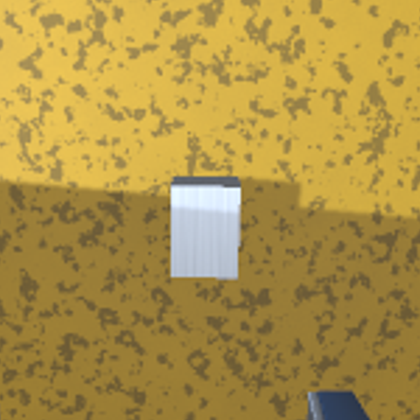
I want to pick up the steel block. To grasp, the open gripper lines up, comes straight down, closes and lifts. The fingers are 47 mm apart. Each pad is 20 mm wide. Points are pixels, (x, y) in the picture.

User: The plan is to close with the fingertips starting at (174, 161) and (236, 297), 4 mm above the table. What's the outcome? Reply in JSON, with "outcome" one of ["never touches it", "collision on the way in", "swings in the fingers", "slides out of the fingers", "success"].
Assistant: {"outcome": "success"}
